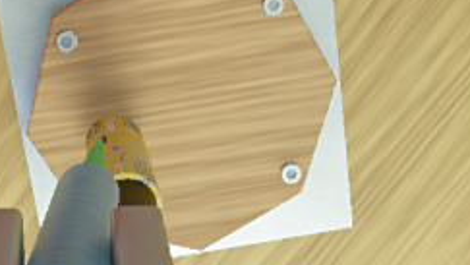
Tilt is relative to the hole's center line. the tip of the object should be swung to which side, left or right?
left
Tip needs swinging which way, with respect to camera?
Toward the camera.
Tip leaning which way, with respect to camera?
Away from the camera.
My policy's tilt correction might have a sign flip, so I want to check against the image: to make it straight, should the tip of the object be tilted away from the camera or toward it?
The tip should be tilted toward the camera.
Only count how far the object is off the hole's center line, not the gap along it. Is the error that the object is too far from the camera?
No
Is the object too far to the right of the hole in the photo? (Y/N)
N
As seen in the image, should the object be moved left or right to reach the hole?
Right
